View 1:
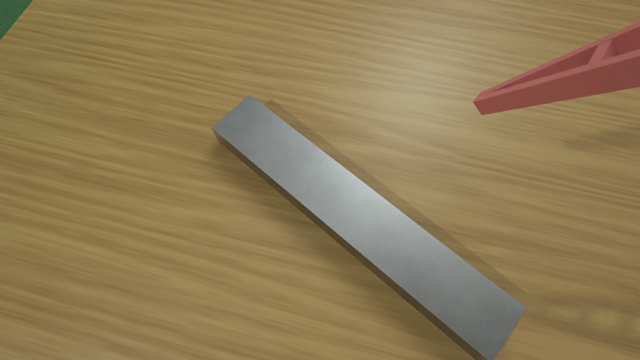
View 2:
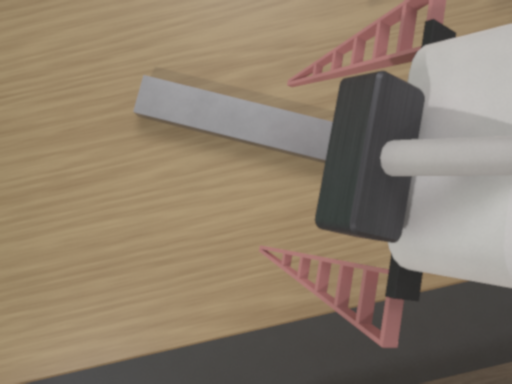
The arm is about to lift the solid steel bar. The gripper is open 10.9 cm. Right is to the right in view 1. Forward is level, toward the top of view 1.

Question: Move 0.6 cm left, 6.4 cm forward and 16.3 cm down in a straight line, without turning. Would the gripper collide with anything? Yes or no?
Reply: Yes
